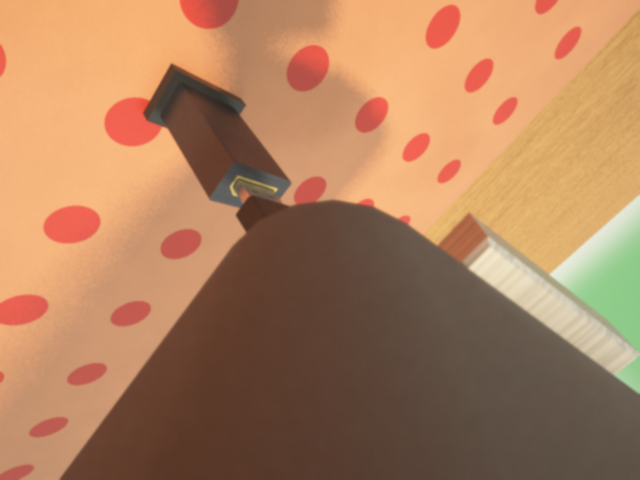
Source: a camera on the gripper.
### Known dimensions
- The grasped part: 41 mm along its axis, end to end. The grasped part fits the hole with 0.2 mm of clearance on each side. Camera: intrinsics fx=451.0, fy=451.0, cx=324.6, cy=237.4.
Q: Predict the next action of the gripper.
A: It's lined up and straight, so guide it straight in.
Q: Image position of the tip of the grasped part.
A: [252, 190]
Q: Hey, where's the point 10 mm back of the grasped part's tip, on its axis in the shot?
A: [267, 213]
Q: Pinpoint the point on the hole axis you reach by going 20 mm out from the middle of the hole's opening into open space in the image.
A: [284, 237]
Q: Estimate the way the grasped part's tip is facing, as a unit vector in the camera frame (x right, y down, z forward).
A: [-0.51, -0.68, 0.53]
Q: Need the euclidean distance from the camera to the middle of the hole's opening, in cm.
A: 13.4 cm
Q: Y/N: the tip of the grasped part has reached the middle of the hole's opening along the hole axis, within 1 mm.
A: Yes
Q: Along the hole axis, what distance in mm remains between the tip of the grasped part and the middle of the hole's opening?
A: 0 mm
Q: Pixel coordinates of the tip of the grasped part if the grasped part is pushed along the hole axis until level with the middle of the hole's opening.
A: [252, 190]
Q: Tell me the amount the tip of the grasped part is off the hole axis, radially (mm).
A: 0
